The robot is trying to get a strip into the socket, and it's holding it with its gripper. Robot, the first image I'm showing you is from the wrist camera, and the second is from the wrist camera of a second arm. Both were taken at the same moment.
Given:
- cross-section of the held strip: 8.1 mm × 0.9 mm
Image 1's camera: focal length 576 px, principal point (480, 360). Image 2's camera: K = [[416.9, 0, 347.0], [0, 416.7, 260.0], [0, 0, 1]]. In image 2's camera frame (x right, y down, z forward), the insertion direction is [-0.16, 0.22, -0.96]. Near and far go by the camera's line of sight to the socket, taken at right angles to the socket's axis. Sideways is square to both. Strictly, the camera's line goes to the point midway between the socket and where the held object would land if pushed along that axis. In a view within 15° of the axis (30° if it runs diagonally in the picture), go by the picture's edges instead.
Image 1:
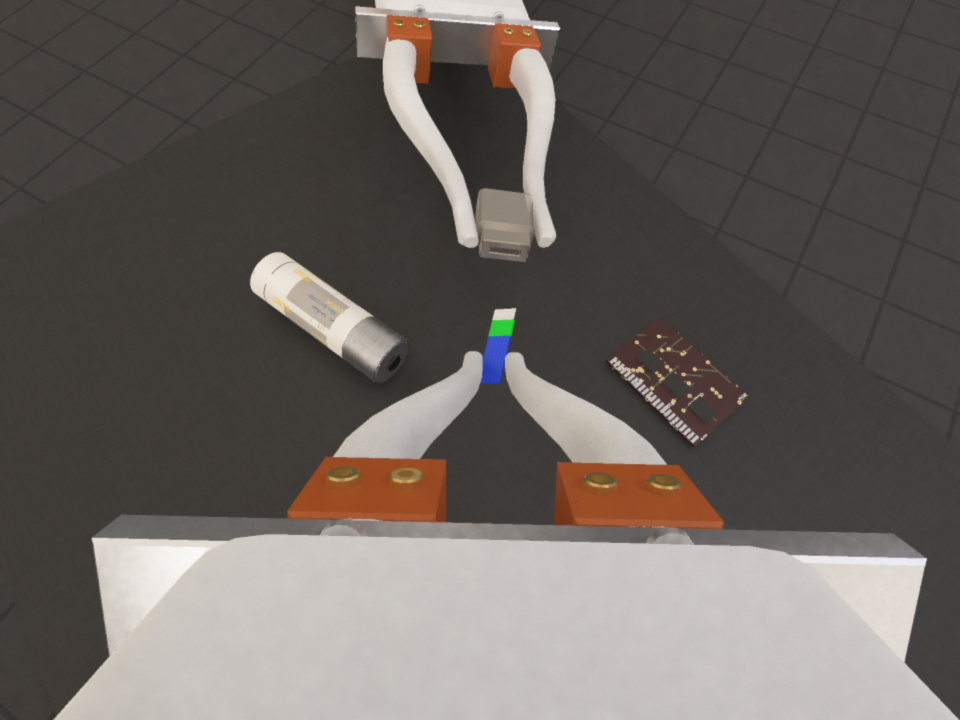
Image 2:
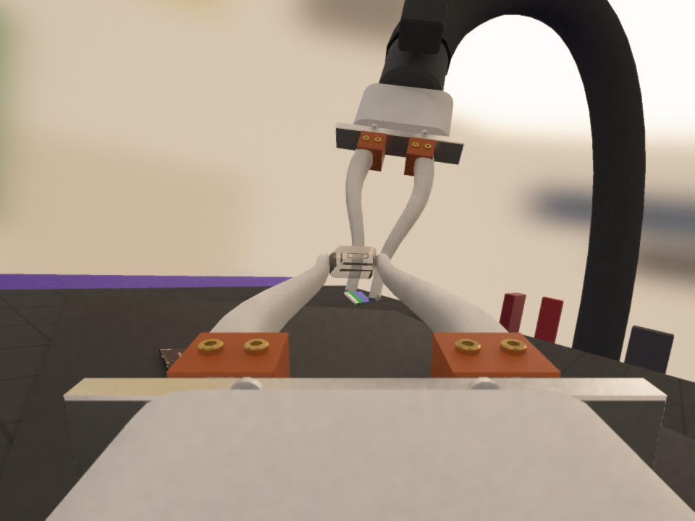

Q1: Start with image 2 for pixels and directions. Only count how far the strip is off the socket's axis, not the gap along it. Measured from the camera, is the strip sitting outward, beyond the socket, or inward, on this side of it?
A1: Outward
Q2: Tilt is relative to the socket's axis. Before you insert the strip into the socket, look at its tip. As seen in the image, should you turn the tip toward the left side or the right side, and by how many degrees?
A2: The right side, 16 degrees
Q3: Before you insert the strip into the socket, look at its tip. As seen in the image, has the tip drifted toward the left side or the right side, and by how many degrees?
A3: The left side, 16 degrees
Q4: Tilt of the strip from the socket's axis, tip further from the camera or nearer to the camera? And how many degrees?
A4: 9 degrees nearer
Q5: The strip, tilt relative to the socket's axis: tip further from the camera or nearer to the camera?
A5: Nearer
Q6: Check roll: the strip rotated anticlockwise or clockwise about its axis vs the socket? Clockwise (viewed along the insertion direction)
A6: Anticlockwise
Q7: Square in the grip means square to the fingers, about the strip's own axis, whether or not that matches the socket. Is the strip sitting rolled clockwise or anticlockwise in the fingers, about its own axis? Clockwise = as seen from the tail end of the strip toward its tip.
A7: Anticlockwise
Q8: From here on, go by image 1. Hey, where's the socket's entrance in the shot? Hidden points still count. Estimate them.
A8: (504, 251)
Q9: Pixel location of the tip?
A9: (506, 309)
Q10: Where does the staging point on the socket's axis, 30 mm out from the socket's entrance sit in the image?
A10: (506, 328)
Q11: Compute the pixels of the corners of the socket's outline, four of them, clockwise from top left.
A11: (490, 247), (520, 250), (519, 255), (489, 252)
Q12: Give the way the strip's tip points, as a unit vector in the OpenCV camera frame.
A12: [0.23, -0.91, 0.36]
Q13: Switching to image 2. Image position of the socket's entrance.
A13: (358, 254)
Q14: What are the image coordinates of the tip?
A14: (350, 298)
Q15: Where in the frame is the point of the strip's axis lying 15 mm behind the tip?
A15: (359, 297)
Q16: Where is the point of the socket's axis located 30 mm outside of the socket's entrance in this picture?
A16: (366, 242)
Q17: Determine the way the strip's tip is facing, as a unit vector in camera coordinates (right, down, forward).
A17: [-0.33, -0.05, -0.94]
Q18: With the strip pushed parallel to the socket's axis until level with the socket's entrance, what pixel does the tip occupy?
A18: (348, 300)
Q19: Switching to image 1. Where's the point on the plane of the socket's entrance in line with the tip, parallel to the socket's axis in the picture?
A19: (505, 301)
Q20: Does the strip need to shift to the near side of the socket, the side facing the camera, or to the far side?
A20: near
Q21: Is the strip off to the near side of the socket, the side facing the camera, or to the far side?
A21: far
